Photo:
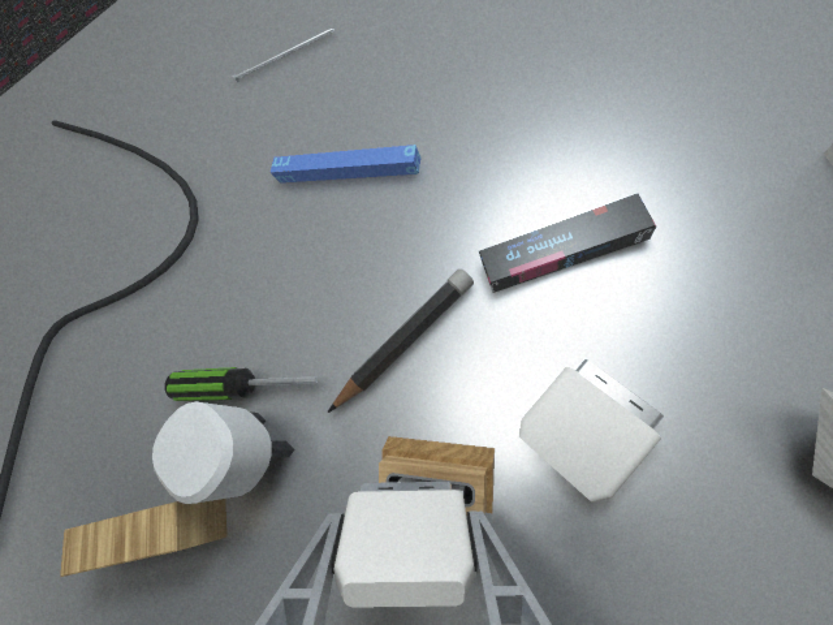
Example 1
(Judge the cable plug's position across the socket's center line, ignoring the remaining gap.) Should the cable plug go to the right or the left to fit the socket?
It should go to the right.
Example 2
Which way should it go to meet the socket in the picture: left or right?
Right
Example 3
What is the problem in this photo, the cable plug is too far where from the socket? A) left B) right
A
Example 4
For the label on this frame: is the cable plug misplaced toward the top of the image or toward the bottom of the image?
Top
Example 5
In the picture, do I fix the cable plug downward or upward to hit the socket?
Fix it downward in the picture.
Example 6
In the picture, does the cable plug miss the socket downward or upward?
It misses upward in the picture.
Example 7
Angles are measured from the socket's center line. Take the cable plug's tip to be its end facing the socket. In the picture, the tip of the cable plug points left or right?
left
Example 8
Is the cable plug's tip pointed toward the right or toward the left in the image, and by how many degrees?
Toward the left, 16°
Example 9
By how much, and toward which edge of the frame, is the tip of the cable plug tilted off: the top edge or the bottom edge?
17° toward the top edge
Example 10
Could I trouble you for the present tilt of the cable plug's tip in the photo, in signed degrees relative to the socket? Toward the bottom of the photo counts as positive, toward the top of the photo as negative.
-17°
